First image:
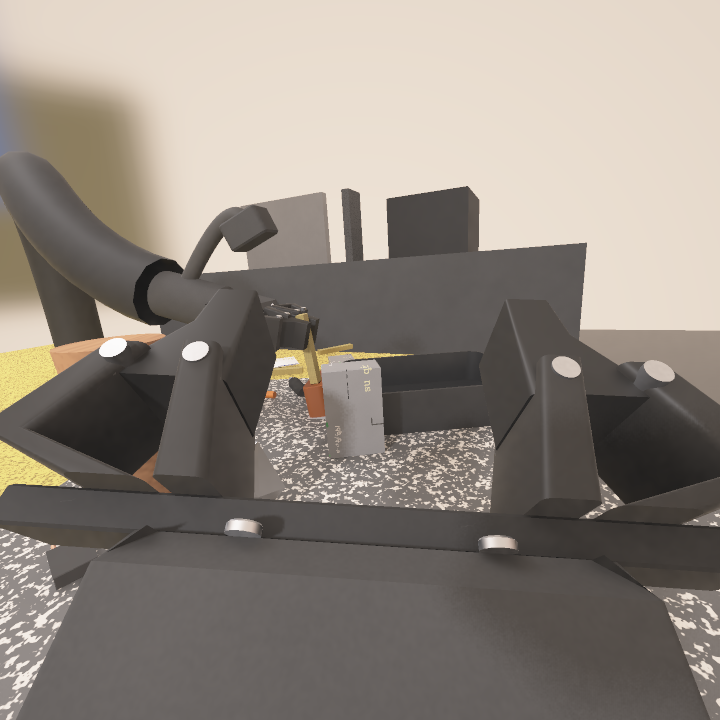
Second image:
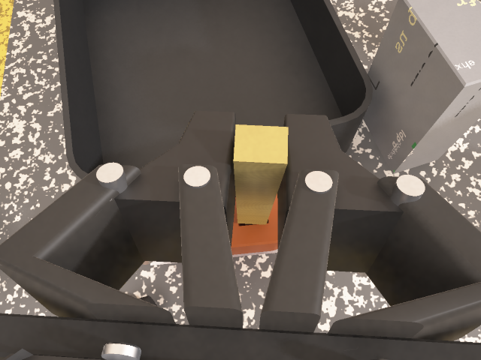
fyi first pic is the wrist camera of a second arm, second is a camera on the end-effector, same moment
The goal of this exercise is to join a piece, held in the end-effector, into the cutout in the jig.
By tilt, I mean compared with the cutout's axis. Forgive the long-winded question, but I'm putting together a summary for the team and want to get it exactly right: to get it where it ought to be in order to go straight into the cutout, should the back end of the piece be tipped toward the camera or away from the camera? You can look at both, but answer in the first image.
Away
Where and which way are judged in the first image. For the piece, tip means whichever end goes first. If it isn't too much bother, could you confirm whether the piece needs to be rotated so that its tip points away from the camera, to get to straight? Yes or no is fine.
No
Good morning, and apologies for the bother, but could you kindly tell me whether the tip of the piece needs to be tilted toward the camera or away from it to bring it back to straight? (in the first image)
Toward
